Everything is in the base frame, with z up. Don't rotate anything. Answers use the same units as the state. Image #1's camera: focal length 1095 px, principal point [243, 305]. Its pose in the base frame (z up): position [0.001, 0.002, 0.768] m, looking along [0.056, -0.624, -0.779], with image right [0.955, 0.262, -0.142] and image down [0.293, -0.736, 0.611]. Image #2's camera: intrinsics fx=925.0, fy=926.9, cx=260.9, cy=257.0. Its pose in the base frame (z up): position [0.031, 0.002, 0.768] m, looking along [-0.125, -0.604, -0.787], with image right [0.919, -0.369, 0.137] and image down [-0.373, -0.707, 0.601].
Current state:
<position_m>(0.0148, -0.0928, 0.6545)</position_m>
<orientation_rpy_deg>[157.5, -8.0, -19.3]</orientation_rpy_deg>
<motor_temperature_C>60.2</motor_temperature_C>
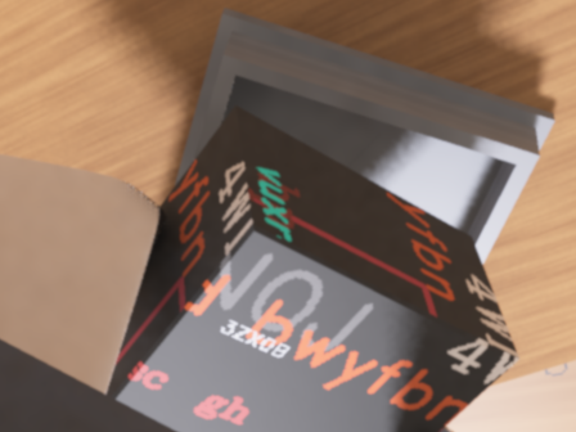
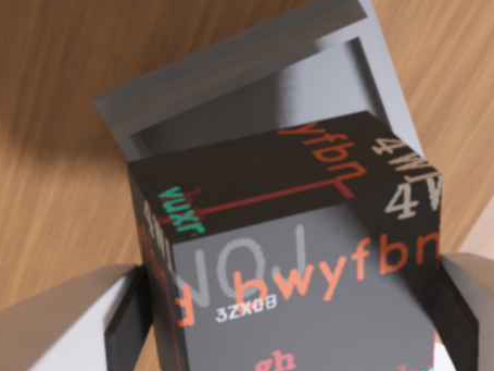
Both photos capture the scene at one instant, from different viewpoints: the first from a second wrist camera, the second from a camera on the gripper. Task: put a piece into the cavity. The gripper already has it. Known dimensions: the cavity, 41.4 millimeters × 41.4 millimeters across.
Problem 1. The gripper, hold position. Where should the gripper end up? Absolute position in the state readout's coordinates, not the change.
(0.0148, -0.0928, 0.6545)

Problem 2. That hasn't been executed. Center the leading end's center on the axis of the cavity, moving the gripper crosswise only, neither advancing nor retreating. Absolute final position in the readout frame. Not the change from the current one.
(0.0222, -0.0927, 0.6545)

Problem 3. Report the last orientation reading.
[157.5, -8.0, -19.3]
